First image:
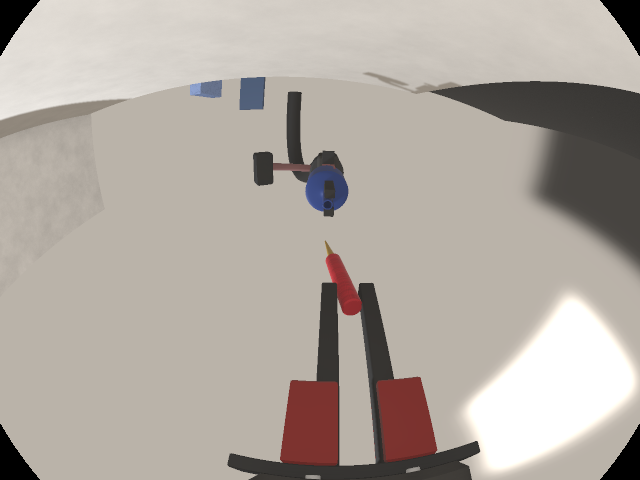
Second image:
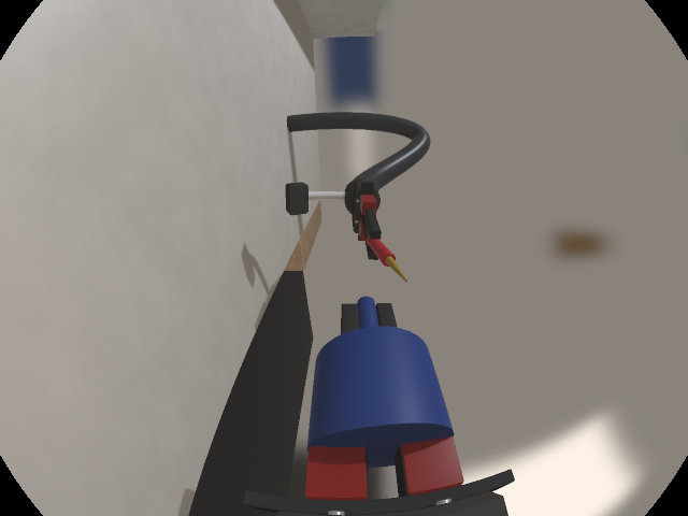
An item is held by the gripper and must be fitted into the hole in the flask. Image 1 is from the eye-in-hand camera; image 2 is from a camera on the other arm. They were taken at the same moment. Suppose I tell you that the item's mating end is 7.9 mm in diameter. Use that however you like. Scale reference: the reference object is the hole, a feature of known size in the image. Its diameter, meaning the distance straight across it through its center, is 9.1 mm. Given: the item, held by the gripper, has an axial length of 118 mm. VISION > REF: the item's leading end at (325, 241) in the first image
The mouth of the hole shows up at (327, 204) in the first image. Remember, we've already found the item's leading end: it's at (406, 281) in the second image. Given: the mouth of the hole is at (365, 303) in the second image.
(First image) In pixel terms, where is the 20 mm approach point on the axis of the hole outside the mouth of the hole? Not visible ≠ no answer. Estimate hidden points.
(328, 211)
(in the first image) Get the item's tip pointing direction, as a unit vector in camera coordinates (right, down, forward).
[-0.13, -0.35, 0.93]
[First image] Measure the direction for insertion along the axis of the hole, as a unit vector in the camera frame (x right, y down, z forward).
[0.01, -0.47, 0.88]
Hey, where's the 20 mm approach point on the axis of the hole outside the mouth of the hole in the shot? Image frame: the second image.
(363, 286)
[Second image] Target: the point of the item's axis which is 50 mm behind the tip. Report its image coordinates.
(387, 258)
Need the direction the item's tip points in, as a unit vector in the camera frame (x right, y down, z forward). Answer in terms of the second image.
[0.12, 0.34, -0.93]
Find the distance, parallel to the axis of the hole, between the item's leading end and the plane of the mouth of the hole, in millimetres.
24.3 mm
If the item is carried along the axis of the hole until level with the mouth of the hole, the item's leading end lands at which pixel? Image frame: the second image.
(414, 300)
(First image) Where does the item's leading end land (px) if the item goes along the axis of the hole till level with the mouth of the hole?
(325, 231)
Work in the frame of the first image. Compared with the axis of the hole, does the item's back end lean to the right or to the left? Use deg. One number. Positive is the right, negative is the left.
8
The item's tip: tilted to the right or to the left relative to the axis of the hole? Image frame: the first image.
Left
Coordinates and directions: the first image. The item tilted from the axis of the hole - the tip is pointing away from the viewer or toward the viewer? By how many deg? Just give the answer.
Away, 7°
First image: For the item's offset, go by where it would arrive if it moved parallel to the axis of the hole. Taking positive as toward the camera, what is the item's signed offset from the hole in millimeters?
-32.8 mm
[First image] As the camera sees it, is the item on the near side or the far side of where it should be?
the far side
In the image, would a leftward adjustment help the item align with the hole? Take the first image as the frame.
No
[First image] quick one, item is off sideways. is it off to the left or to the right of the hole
to the left
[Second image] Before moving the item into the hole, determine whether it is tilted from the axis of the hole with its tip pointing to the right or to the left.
Right
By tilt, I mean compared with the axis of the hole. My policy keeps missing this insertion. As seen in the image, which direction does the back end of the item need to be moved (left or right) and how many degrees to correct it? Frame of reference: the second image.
Right, 9 degrees
